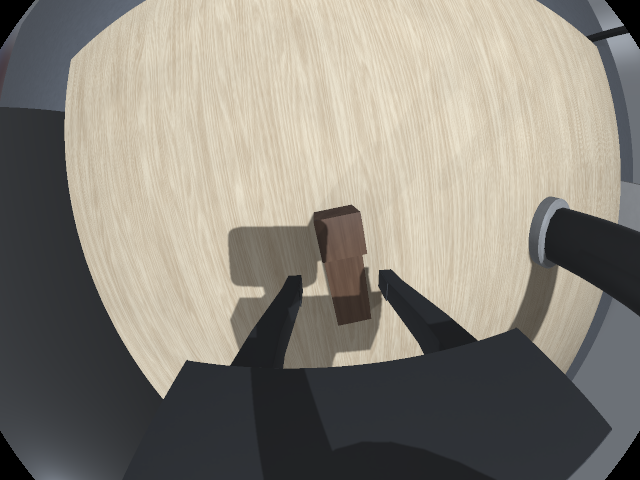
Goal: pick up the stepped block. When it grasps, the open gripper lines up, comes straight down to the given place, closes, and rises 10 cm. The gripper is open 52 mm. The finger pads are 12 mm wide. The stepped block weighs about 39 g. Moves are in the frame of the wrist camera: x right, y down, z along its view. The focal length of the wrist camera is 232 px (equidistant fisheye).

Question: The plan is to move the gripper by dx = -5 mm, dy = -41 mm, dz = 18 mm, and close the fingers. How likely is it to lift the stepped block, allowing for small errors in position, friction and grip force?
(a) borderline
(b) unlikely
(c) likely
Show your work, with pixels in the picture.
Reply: Open fingertips: [296, 224] and [366, 220]
Their height above the table: 17 mm
Way in: clear.
The fingers overlap it by 21 mm from their tips.
Width at the pads: 33 mm
Once gripped, the pads press on it about 5° from head-on.
Weight: about 39 g
Center of mass: [343, 257], 31 mm horizontally from the middle of where it's gripped
The pads can hold that.
Answer: c

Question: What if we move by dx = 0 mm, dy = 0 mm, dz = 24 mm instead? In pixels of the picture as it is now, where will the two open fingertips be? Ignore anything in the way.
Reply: [304, 277] and [370, 273]

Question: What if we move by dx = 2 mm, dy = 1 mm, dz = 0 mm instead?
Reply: [304, 284] and [380, 279]

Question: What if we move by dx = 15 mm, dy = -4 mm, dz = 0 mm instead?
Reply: [324, 277] and [399, 271]

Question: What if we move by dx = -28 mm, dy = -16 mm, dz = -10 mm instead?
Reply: [257, 260] and [339, 255]

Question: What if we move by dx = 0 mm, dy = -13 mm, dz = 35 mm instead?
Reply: [305, 259] and [368, 255]
